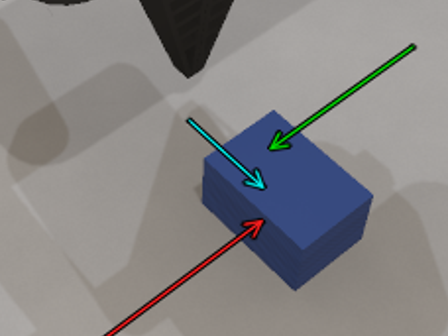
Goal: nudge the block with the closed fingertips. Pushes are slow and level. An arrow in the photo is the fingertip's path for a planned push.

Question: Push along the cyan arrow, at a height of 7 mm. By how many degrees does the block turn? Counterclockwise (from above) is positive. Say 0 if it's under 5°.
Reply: 0
